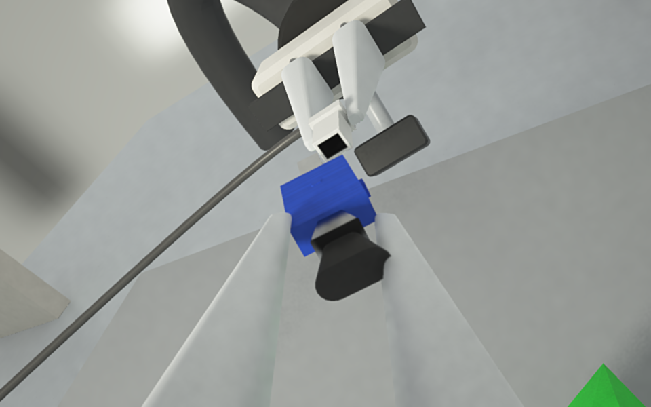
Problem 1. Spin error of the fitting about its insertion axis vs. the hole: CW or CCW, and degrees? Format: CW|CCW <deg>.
CW 9
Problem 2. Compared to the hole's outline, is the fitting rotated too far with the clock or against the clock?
with
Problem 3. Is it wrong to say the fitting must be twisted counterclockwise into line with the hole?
No
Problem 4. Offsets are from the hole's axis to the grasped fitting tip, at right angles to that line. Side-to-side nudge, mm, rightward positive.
7.7 mm
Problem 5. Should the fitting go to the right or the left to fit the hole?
It should go to the right.
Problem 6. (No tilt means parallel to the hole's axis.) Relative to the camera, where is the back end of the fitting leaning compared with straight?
Toward the camera
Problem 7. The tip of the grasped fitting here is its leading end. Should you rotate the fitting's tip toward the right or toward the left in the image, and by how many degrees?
Toward the right, 9°
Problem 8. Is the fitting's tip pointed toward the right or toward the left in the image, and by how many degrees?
Toward the left, 9°
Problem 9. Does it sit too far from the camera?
Yes.
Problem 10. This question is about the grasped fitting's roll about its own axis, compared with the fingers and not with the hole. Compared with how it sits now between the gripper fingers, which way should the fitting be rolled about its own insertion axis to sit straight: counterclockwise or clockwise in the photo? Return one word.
clockwise
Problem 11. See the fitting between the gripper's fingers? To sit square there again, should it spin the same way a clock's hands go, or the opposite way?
It should spin the same way as a clock's hands, by 25°.
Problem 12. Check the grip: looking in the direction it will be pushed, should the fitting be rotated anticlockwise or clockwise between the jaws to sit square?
It should be rotated clockwise between the jaws.
